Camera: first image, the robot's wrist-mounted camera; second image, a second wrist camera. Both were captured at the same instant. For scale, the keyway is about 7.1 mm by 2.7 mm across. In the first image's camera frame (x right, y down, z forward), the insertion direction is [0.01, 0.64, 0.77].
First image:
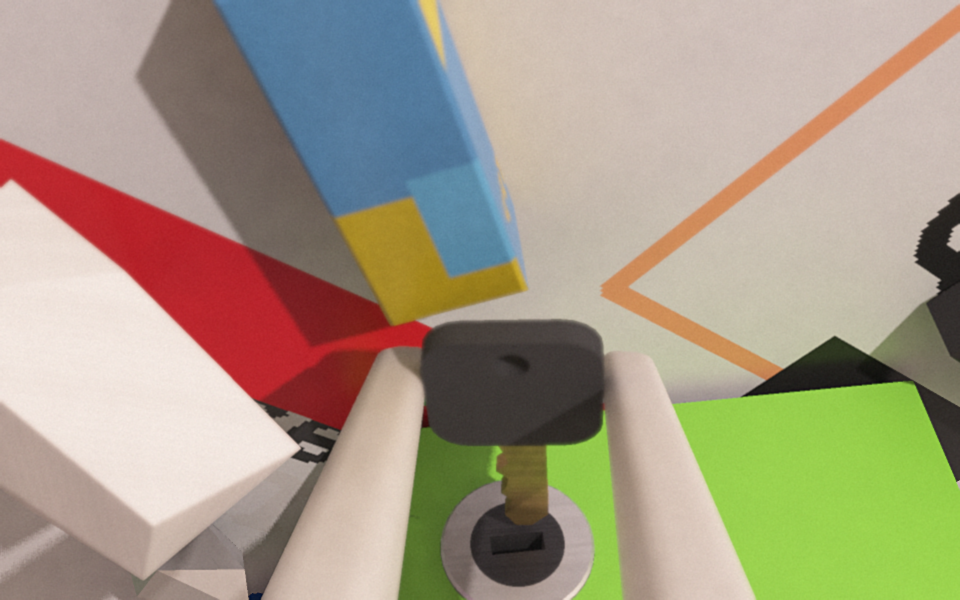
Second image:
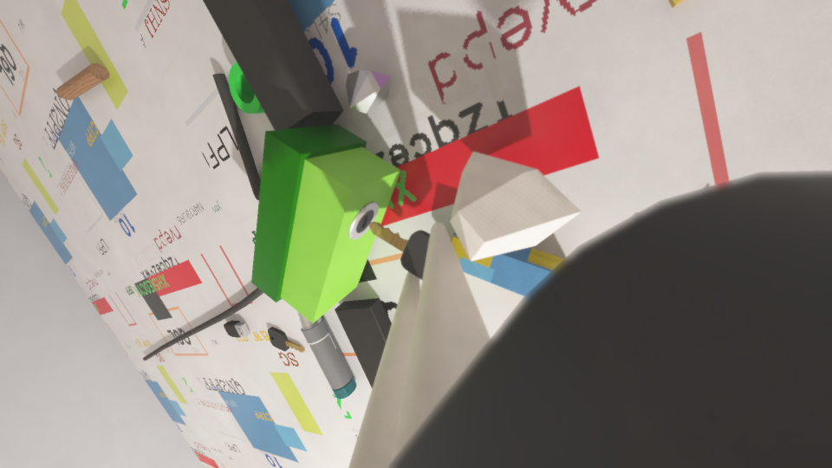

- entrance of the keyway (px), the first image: [517, 543]
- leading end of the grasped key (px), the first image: [524, 517]
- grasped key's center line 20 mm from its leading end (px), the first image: [517, 435]
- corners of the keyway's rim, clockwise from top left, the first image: [489, 537], [542, 531], [545, 549], [492, 555]
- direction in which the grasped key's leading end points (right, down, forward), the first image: [0.07, 0.63, 0.77]
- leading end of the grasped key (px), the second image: [371, 224]
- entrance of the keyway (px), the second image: [365, 221]
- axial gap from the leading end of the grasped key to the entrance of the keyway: 2.0 mm
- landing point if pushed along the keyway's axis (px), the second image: [367, 221]
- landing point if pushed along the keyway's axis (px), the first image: [524, 525]
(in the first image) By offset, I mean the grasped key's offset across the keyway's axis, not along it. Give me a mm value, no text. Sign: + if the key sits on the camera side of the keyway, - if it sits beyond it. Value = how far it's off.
-2.7
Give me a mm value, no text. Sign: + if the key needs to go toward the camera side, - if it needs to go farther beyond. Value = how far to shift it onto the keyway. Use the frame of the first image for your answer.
2.7
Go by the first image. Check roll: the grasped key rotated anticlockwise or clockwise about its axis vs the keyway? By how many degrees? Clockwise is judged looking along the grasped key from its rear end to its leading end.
8° clockwise
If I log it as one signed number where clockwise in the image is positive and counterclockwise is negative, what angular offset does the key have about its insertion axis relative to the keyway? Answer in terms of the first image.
8°
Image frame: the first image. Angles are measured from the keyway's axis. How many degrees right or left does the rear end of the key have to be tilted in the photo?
3° right.
